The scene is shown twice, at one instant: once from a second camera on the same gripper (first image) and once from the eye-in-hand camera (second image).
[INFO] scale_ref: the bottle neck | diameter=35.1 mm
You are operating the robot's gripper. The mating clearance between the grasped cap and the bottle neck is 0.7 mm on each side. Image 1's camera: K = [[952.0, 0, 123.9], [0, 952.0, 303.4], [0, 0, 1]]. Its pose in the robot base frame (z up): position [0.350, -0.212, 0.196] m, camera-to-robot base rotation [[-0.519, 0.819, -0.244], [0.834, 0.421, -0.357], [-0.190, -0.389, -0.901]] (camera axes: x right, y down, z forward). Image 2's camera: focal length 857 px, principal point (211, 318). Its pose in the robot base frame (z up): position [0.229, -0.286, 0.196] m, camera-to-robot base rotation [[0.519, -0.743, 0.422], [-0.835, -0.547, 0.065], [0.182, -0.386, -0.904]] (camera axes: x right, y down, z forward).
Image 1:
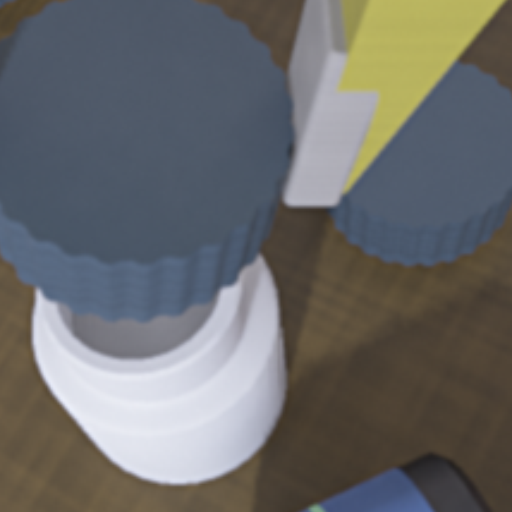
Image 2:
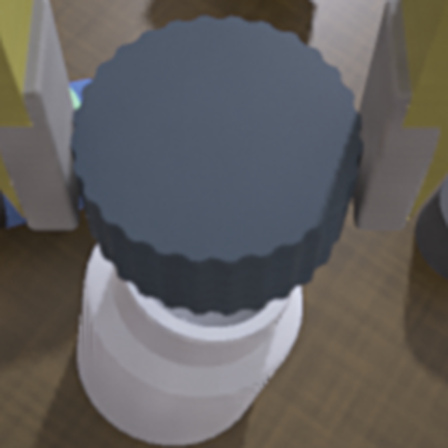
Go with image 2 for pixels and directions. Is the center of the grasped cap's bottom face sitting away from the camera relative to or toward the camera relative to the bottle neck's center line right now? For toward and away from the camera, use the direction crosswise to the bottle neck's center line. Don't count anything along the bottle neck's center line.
toward
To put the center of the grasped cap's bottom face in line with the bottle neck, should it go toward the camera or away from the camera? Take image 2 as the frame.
away
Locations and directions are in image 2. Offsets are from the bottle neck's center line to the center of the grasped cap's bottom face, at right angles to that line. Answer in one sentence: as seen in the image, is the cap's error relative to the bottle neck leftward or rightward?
Its error is leftward.
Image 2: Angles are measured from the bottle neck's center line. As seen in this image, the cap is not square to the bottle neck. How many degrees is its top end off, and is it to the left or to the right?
10 degrees, to the left
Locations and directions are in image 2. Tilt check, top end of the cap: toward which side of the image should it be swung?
Right
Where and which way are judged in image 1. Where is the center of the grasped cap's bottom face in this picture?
(130, 188)
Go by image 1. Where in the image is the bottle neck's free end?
(137, 279)
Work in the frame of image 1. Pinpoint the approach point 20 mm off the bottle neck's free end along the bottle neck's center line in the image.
(113, 224)
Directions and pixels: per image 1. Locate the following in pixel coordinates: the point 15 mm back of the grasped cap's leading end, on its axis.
(130, 130)
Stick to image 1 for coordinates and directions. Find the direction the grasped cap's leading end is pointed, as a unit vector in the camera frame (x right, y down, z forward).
[0.00, 0.39, 0.92]
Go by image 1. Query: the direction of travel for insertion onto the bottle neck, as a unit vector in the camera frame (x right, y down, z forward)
[0.19, 0.39, 0.90]
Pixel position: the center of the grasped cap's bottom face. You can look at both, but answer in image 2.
(216, 197)
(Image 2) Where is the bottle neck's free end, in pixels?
(209, 258)
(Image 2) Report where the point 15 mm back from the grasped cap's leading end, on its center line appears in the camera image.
(216, 143)
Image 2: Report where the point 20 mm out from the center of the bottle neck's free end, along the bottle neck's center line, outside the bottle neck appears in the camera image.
(231, 204)
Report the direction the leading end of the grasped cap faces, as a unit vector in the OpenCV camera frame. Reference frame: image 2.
[0.00, 0.39, 0.92]
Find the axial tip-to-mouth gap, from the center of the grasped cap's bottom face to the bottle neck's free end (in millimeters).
26 mm
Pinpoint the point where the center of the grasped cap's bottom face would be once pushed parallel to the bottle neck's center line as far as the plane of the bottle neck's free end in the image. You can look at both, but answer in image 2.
(190, 267)
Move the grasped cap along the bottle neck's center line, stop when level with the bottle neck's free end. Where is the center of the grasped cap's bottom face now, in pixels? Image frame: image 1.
(158, 264)
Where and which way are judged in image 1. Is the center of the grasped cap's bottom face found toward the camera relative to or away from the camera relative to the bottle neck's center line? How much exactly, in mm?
away, 1 mm
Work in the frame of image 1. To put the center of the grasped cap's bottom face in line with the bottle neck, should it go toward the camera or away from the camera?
toward
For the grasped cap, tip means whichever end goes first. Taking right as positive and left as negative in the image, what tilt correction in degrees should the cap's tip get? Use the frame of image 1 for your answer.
10°
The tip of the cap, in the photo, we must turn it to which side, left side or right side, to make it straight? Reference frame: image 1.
right
